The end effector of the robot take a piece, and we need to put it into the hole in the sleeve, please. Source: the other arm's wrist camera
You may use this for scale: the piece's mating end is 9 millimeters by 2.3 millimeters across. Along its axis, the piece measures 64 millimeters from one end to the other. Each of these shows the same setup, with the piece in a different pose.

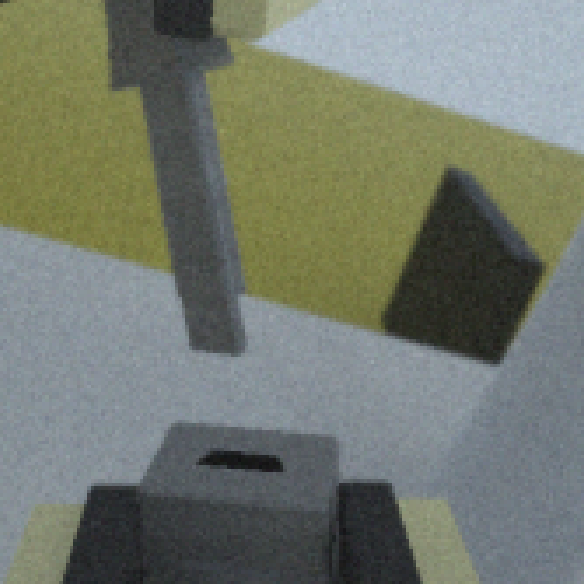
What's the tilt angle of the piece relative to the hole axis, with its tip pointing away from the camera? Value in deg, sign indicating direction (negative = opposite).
-13
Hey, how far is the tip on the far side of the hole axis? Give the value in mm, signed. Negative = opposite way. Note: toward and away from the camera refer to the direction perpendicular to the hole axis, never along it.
0.2
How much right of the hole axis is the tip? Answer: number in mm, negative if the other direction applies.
-2.0
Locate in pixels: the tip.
(221, 350)

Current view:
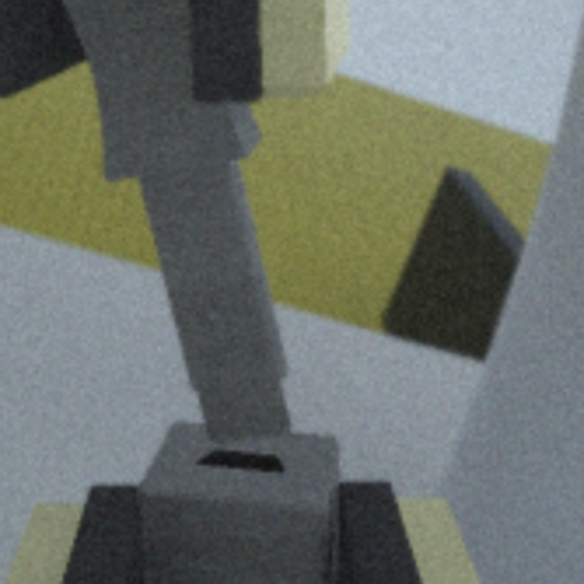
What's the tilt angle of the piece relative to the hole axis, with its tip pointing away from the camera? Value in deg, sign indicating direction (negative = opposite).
-1
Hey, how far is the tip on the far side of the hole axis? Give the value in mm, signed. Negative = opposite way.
-4.2
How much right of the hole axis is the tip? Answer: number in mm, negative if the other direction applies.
1.2
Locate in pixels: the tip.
(252, 432)

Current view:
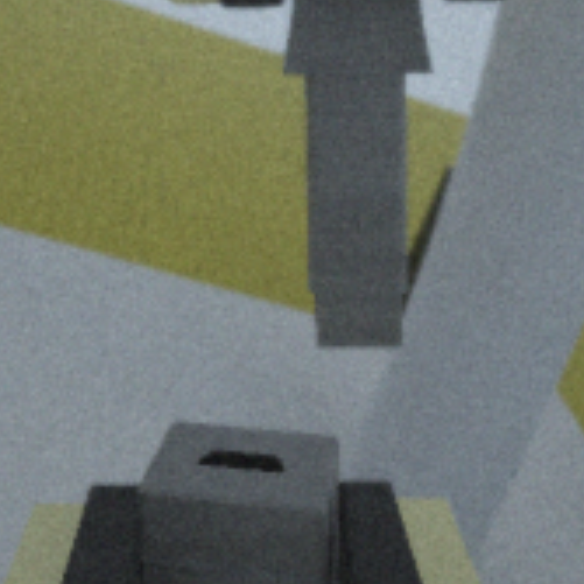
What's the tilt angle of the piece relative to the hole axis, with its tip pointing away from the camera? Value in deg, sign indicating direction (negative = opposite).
0
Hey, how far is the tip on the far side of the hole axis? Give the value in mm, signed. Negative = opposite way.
-0.4
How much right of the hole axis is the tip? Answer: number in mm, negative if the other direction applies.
12.7
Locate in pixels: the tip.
(358, 343)

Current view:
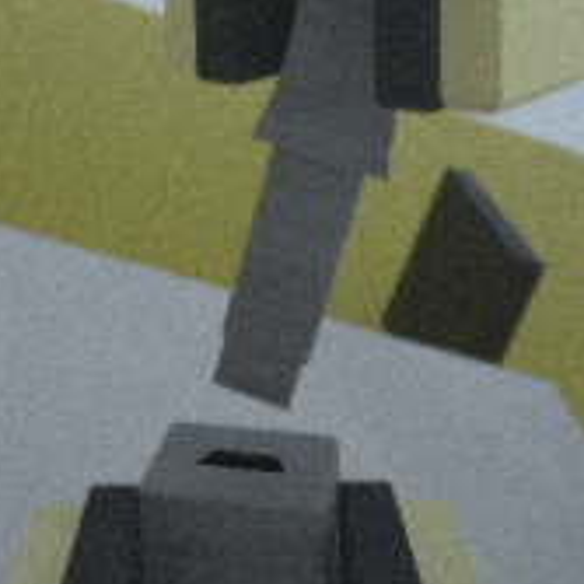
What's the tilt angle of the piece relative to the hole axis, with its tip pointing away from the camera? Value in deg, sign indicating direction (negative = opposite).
4
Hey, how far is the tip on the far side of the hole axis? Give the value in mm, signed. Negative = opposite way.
4.5
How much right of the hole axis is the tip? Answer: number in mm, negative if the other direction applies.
1.2
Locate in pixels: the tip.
(251, 391)

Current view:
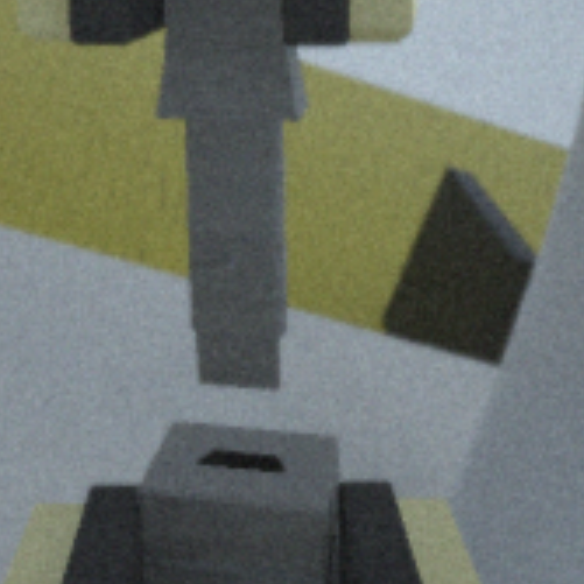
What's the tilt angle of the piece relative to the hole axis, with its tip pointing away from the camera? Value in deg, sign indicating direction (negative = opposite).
0
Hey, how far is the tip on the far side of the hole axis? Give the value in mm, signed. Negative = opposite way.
0.0
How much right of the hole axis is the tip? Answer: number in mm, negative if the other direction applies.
0.0
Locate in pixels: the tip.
(240, 382)

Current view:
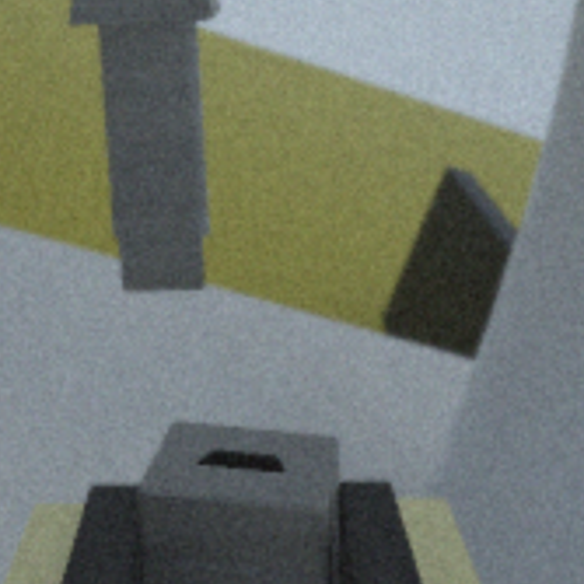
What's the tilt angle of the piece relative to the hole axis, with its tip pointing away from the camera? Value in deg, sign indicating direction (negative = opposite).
1
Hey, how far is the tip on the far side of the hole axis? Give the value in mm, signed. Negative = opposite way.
2.5
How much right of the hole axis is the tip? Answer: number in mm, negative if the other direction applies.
-7.8
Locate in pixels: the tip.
(165, 286)

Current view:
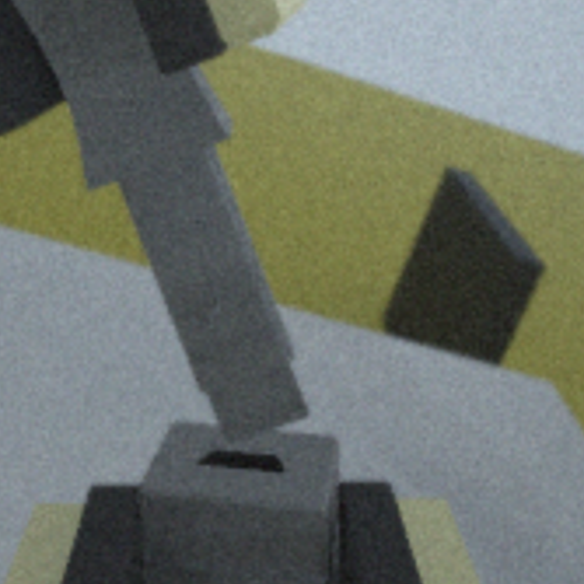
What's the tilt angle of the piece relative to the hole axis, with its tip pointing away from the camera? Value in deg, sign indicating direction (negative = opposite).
-3
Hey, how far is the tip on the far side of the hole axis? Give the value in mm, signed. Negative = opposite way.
-5.4
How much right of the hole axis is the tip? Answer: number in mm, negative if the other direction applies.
2.9
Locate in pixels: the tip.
(268, 425)

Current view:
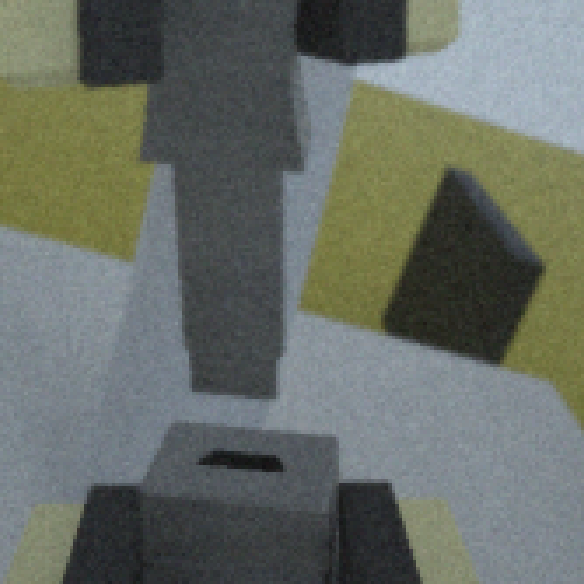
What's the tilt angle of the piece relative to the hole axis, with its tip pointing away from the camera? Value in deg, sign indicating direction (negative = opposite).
18
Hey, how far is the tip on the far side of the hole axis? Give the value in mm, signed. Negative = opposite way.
-3.2
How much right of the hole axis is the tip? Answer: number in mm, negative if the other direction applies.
-0.5
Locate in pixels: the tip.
(235, 388)
